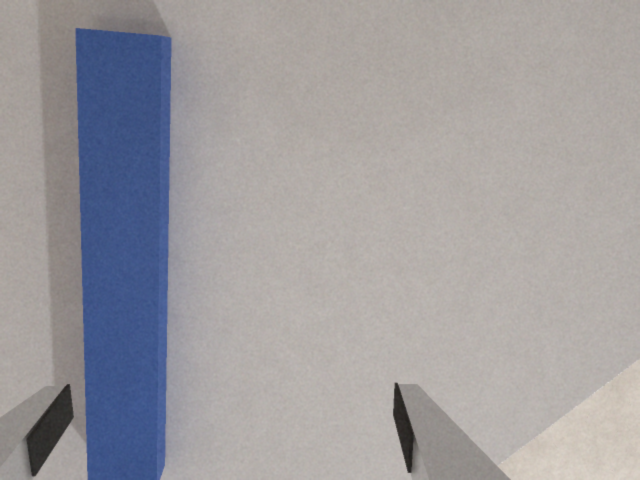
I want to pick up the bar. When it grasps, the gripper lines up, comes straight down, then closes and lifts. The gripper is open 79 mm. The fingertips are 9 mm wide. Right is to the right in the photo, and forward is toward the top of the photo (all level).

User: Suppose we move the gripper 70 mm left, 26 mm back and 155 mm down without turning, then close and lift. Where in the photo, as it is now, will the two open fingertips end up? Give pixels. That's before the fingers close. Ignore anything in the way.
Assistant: (50, 282) and (209, 282)

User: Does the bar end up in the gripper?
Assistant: Yes

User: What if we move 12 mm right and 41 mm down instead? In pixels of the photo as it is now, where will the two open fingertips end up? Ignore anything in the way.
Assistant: (160, 329) and (413, 328)

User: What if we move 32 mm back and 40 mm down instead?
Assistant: (129, 422) and (372, 420)

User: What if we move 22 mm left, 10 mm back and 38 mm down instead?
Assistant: (49, 363) and (304, 362)

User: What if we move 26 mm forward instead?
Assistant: (59, 301) and (397, 300)

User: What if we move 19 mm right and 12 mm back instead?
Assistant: (153, 441) and (465, 439)

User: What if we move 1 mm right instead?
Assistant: (76, 400) and (397, 398)
